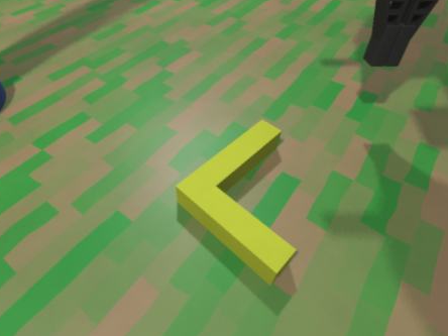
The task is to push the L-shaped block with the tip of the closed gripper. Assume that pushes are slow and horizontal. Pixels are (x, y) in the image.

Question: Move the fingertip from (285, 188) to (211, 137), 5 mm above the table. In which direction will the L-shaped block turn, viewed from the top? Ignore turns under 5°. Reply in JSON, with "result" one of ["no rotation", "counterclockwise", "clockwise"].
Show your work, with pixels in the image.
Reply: In the image, it goes mostly left.
The center of mass is at (235, 188).
The push's line passes above the center of mass.
Pushing left, above the center of mass, turns it counterclockwise.
Answer: {"result": "counterclockwise"}
